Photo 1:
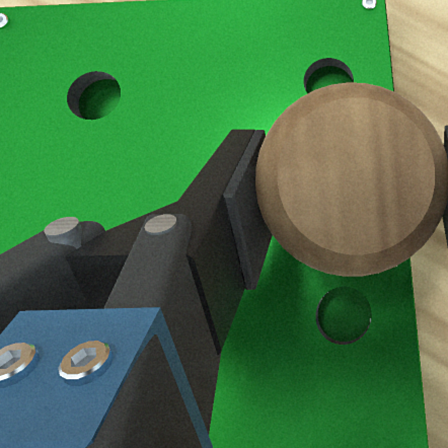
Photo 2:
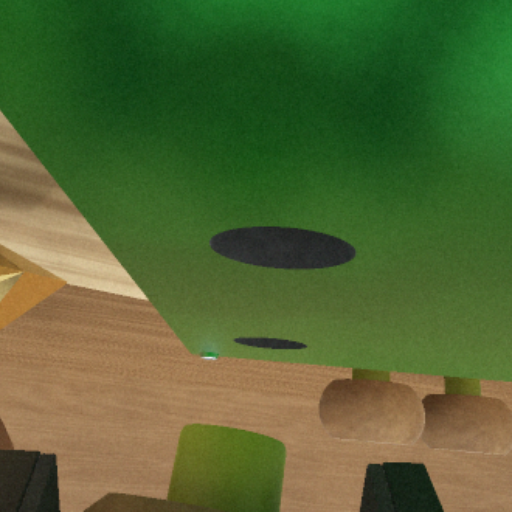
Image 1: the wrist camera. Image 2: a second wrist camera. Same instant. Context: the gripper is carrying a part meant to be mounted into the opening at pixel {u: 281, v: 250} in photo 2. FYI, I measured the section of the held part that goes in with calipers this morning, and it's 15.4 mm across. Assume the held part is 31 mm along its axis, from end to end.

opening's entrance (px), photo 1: (343, 315)
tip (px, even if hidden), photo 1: (349, 183)
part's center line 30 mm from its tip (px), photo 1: (357, 175)
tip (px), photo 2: (234, 436)
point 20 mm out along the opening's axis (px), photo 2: (269, 460)
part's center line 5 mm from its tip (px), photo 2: (227, 475)
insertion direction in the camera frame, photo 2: [0.08, -0.89, 0.44]
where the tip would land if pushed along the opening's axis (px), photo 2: (244, 308)
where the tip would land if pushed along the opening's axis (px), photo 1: (351, 194)
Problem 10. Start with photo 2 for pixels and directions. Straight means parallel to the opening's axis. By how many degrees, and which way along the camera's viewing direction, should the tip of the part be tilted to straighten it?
8° toward the camera
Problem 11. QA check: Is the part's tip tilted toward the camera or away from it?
The tip is tilted 8° away from the camera.
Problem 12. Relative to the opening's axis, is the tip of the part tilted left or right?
right
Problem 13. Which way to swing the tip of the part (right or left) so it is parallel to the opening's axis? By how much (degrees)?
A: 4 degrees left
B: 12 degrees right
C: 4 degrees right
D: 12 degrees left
A
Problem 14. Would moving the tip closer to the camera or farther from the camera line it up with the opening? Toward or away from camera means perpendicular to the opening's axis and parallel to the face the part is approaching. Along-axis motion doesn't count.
closer
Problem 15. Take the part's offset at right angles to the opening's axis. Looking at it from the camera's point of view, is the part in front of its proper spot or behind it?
behind
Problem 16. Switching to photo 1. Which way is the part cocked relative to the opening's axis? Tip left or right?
left
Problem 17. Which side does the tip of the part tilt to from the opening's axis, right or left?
left
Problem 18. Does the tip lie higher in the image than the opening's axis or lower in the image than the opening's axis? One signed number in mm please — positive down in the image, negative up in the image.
-34.3
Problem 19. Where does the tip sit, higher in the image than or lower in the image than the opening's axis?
higher
